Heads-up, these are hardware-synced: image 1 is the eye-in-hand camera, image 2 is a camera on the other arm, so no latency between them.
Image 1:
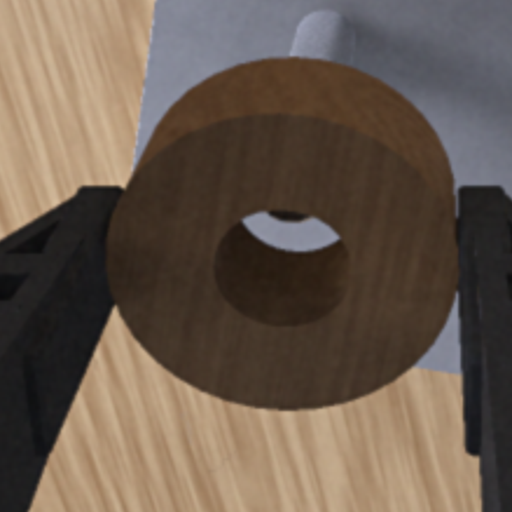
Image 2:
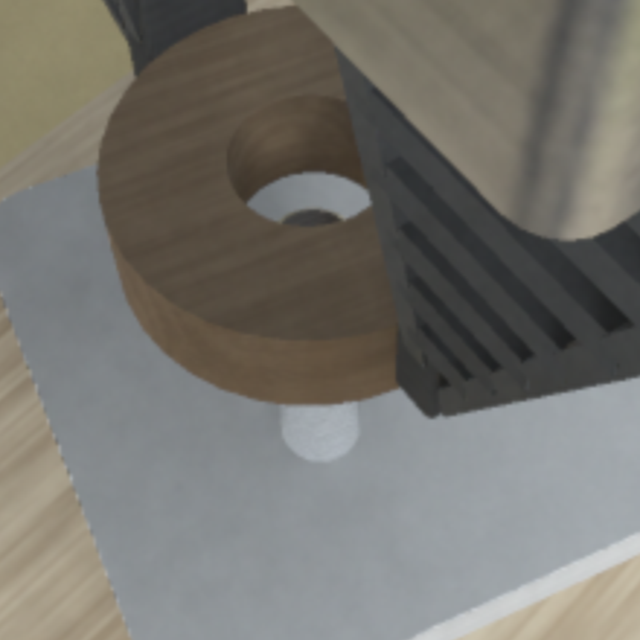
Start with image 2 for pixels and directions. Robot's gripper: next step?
It's lined up and straight, so slide it straight on.
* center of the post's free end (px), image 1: (290, 193)
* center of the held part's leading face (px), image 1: (297, 198)
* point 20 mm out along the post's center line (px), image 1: (266, 304)
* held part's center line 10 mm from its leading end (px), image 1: (286, 249)
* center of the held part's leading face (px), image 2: (312, 234)
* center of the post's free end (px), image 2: (312, 243)
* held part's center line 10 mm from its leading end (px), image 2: (310, 179)
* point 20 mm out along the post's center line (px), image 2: (307, 128)
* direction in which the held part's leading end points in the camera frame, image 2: [0.00, 0.54, 0.84]
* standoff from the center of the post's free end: 0.0002 m
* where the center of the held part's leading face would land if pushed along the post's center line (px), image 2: (312, 235)
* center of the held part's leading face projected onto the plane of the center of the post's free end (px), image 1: (297, 197)
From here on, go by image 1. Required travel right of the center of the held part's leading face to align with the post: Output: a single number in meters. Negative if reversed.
-0.0010
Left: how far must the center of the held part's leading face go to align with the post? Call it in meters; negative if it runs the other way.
0.0010
